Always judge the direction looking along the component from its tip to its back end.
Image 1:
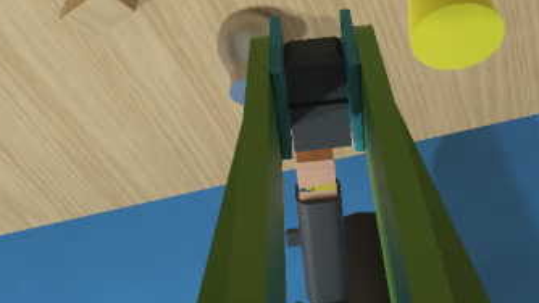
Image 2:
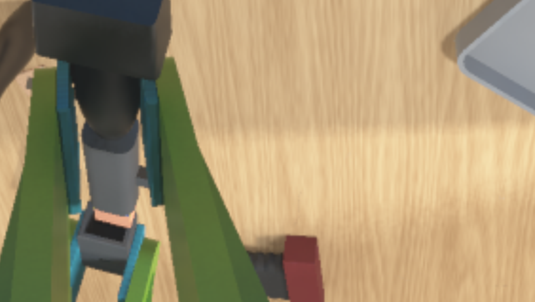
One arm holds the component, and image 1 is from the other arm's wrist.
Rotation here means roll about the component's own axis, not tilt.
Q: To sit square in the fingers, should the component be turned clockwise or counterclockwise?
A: clockwise

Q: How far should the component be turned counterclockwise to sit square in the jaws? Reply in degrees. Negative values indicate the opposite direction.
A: -20
